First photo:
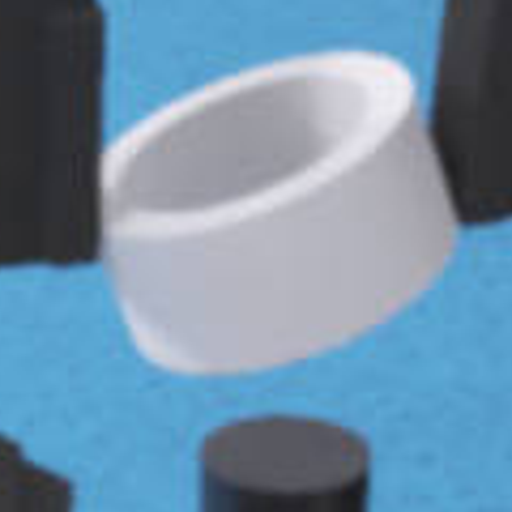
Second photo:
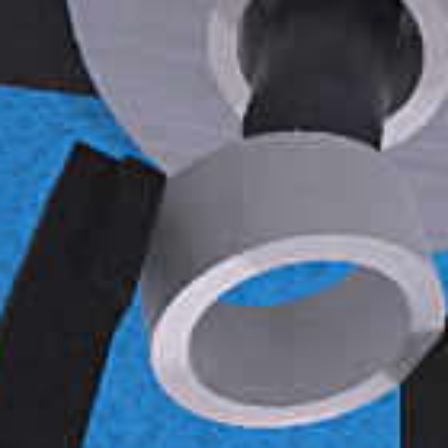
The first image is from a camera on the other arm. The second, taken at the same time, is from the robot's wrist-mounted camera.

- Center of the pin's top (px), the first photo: [285, 451]
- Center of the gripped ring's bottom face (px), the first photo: [292, 278]
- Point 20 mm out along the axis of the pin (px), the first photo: [291, 295]
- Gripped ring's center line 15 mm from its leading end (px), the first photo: [250, 165]
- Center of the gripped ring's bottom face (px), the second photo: [275, 235]
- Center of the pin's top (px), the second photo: [311, 137]
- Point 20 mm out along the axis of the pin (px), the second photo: [293, 220]
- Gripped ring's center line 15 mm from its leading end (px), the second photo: [296, 319]
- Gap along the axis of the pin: 21 mm
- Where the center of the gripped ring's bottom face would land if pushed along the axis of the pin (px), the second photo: [295, 148]
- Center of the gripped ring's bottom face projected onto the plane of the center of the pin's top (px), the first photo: [286, 439]

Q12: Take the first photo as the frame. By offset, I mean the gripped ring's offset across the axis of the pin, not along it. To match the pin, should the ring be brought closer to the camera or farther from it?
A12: Closer

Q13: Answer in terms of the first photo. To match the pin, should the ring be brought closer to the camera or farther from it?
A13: Closer

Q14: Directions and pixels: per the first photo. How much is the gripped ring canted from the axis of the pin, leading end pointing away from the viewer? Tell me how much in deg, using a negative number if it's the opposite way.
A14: 6

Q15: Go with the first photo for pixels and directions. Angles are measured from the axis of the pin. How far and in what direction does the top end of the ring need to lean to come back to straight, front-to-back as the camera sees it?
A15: 6° away from the camera

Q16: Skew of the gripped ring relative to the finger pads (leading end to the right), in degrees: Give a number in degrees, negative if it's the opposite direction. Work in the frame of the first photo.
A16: 21

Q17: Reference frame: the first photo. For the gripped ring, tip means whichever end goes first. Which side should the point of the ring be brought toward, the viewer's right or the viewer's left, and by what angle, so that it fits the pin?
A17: The viewer's left, 20°

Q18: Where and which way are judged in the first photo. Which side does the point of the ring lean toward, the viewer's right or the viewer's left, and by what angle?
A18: The viewer's right, 20°

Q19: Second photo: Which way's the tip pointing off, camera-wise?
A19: Toward the camera.

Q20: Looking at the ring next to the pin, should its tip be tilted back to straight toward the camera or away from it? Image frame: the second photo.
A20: Its tip should be tilted back away from the camera.

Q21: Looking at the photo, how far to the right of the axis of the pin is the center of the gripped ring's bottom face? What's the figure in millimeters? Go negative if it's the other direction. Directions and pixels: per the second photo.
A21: -2
